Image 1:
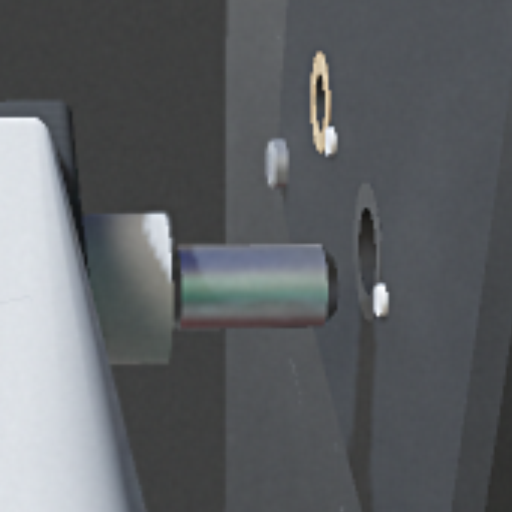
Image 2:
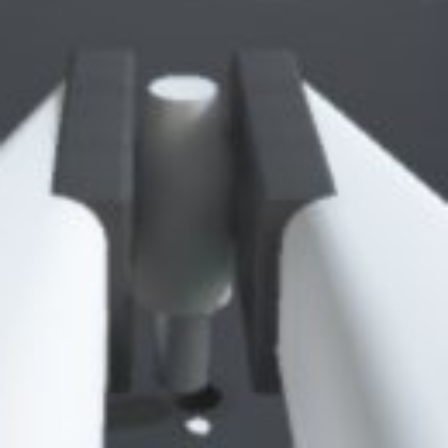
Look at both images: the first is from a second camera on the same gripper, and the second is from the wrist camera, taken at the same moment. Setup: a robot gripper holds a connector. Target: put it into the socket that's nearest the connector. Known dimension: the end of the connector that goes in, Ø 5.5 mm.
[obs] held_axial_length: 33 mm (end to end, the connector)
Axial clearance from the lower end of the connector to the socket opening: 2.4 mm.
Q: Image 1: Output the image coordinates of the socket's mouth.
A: (368, 251)
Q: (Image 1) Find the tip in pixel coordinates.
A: (332, 285)
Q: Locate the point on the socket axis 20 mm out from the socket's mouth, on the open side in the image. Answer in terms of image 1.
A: (64, 256)
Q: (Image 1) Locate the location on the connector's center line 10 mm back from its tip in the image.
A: (180, 287)
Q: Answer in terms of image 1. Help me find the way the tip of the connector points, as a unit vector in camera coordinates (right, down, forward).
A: [1.00, -0.02, -0.01]
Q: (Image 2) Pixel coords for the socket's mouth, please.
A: (194, 396)
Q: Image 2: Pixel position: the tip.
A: (180, 385)
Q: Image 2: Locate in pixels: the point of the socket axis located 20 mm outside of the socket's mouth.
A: (197, 224)
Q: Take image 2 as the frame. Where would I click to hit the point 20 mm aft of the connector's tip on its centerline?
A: (182, 209)
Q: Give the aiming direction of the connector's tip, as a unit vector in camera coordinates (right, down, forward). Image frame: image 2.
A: [0.00, 0.94, 0.33]
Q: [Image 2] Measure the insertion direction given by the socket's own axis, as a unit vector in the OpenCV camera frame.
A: [0.00, 0.94, 0.33]
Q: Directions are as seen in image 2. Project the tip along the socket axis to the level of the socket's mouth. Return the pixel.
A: (180, 405)
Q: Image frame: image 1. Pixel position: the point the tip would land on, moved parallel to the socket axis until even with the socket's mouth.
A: (370, 284)
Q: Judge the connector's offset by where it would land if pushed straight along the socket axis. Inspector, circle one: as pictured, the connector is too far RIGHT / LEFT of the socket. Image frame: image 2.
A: Left
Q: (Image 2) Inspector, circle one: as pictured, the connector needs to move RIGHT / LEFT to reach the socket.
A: Right
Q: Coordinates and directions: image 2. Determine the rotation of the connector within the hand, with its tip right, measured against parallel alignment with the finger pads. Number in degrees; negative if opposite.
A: 0
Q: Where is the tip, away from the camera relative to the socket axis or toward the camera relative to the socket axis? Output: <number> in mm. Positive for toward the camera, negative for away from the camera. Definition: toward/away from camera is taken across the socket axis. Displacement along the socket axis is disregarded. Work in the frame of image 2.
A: 2
